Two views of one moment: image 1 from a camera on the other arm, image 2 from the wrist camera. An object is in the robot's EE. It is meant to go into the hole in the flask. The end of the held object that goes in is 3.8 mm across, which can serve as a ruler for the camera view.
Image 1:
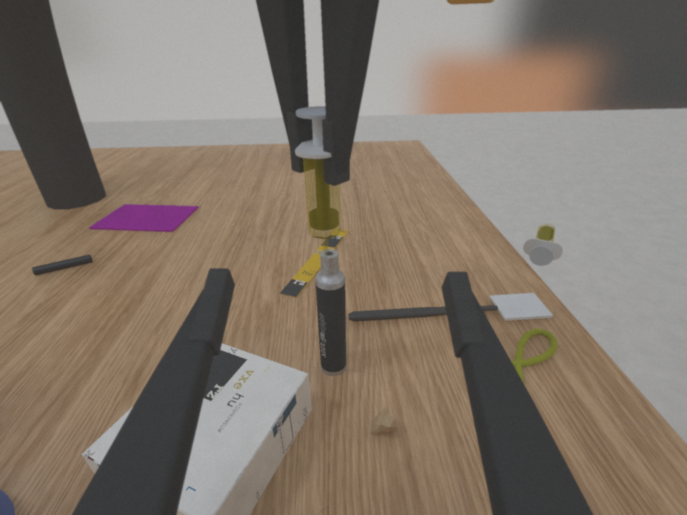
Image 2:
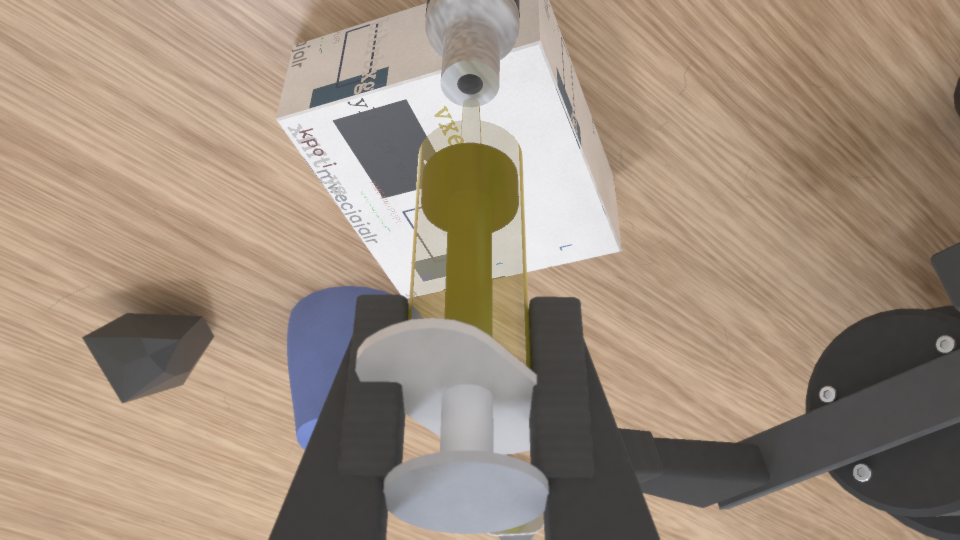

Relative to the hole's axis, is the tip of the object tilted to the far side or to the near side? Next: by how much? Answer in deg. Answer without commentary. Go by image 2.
Near side, 1°
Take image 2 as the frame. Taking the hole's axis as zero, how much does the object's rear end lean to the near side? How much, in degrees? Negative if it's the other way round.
-1
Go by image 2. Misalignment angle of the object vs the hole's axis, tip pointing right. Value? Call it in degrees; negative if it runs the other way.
-1
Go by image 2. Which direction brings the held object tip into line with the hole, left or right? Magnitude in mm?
Left, 0.4 mm
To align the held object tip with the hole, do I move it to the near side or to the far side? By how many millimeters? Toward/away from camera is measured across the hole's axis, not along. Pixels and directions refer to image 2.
Near side, 3.0 mm
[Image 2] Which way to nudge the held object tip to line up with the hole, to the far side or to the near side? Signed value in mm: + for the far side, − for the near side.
-3.0
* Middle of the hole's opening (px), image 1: (329, 253)
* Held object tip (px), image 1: (325, 252)
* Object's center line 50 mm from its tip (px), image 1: (321, 165)
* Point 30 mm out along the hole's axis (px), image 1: (327, 204)
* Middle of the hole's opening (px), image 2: (470, 84)
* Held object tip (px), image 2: (471, 104)
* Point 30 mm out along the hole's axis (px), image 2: (465, 207)
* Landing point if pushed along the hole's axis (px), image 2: (471, 97)
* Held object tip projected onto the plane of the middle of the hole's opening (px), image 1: (325, 255)
